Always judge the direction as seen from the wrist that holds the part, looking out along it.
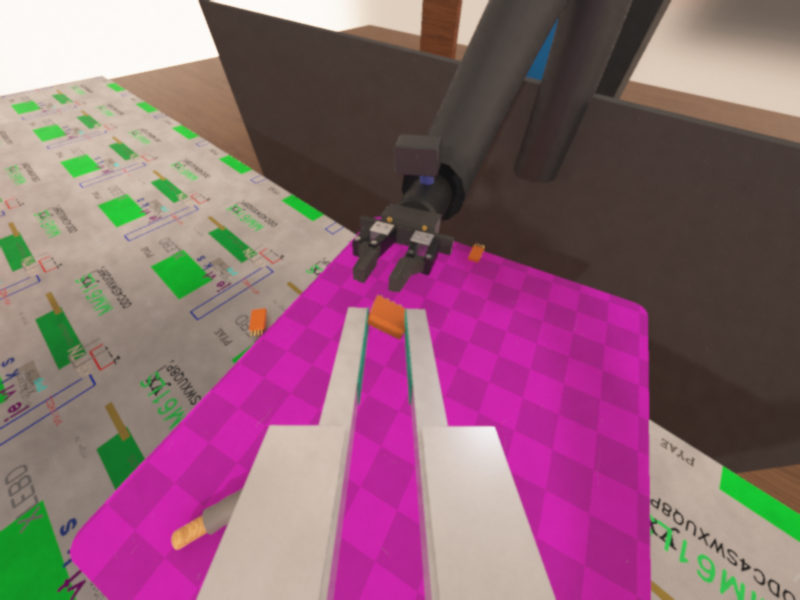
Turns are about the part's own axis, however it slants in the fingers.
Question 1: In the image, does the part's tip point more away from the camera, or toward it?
Away
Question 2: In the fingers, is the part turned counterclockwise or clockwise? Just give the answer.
Clockwise
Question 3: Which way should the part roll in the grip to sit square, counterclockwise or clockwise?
Counterclockwise
